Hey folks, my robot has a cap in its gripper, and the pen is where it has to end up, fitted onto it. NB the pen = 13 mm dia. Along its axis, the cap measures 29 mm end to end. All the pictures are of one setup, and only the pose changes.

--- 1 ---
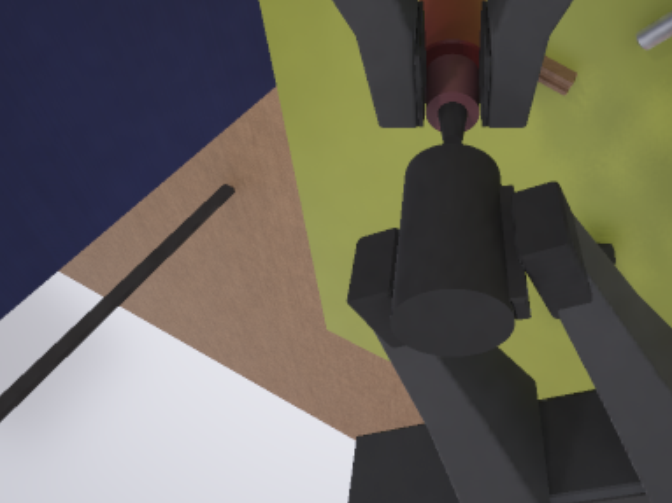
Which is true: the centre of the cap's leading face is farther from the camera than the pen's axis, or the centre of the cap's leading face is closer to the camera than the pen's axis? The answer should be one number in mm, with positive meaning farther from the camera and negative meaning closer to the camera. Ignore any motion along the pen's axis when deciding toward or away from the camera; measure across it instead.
0

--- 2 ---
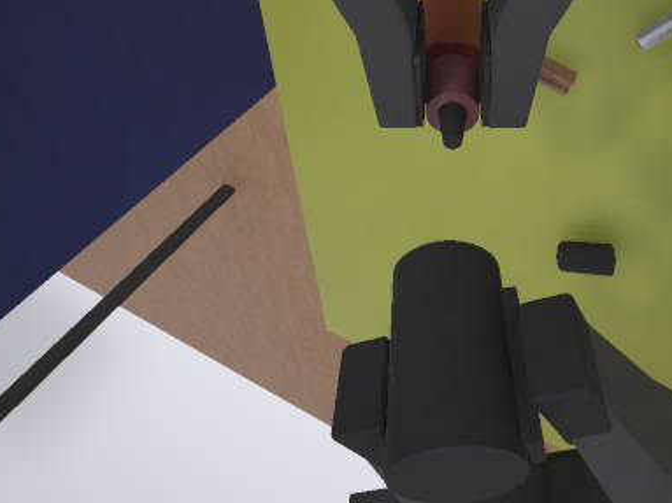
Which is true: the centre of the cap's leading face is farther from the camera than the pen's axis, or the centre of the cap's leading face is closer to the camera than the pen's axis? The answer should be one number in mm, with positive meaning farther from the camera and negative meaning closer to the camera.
5

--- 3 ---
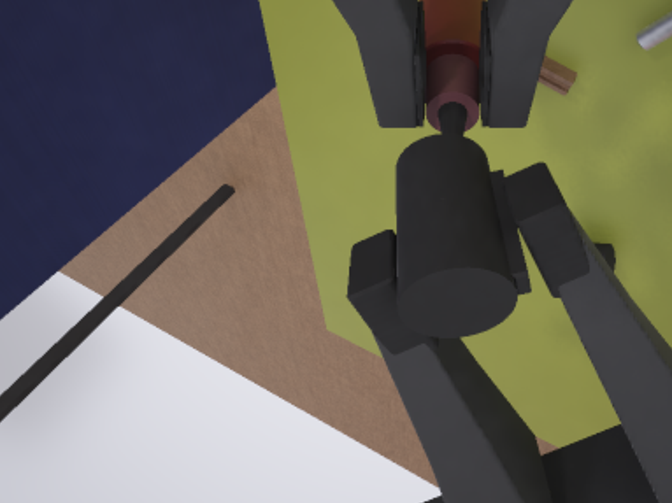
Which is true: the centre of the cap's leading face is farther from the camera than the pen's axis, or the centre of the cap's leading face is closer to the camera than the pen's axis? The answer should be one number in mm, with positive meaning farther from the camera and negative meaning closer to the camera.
1

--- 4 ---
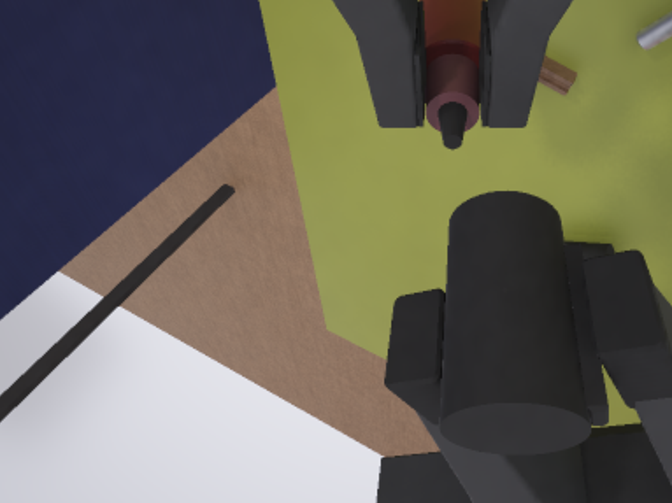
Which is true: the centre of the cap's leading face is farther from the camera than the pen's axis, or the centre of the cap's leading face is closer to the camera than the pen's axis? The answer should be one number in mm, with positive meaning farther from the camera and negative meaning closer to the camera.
-4
